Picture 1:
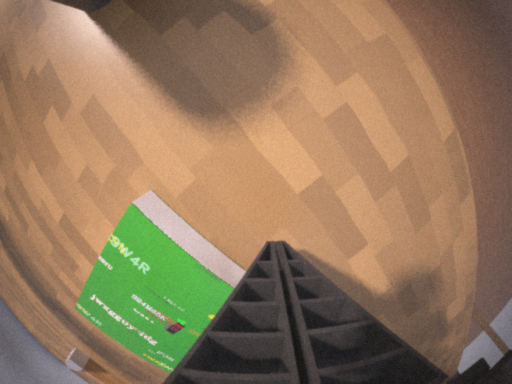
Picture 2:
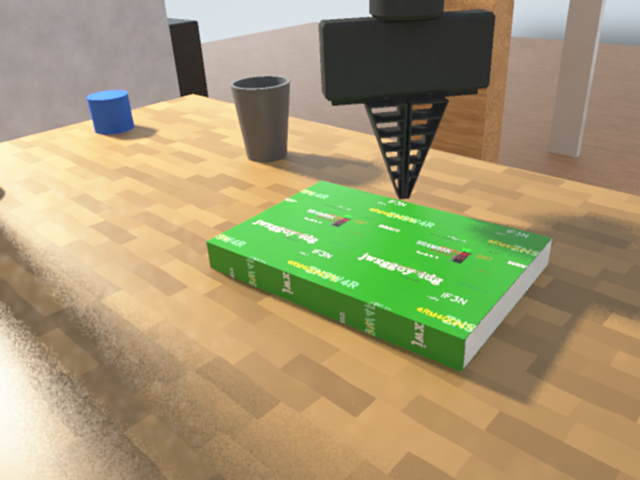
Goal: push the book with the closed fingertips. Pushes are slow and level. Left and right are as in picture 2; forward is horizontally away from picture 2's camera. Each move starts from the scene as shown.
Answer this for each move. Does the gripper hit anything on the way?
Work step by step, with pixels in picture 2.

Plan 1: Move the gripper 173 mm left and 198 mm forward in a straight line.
Path of the gripper's tip: (402, 196) to (234, 136)
Height above the table: 13 mm to 13 mm
After 157 mm, a finger hits the cup at (258, 89).
Answer: Yes.

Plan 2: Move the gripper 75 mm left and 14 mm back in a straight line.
Path of the gripper's tip: (402, 196) to (315, 206)
Height above the table: 13 mm to 13 mm
After 22 mm, a finger hits the book at (371, 193).
Answer: Yes.

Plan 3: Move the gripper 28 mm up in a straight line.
Path of the gripper's tip: (402, 196) to (403, 165)
Height above the table: 13 mm to 41 mm
Nothing is in the way.
Answer: No.

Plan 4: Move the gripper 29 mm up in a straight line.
Path of the gripper's tip: (402, 196) to (403, 164)
Height above the table: 13 mm to 42 mm
Nothing is in the way.
Answer: No.

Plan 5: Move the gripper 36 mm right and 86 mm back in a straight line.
Path of the gripper's tip: (402, 196) to (466, 241)
Height above the table: 13 mm to 13 mm
After 34 mm, a finger hits the book at (417, 204).
Answer: Yes.
